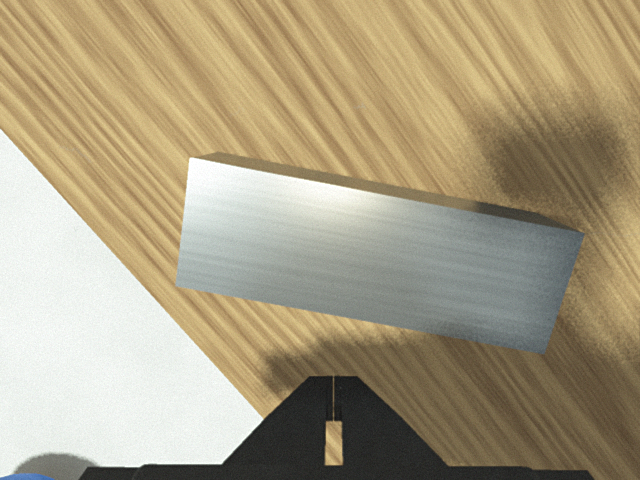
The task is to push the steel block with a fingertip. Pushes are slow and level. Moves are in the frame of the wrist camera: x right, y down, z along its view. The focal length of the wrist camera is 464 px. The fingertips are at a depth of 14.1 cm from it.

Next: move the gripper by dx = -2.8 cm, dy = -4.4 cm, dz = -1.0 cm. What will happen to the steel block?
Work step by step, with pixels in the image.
The push goes from (333, 383) to (236, 236).
In the image, it goes mostly up.
The center of mass is at (370, 246). Projected to the push's height, it's at (373, 254).
The push's line passes left of the center of mass.
Pushing up, left of the center of mass, turns it clockwise.
Answer: It slides, and turns clockwise by about 20° (seen from above).

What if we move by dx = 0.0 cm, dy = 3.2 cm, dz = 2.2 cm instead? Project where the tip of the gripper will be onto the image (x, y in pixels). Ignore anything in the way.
(331, 456)
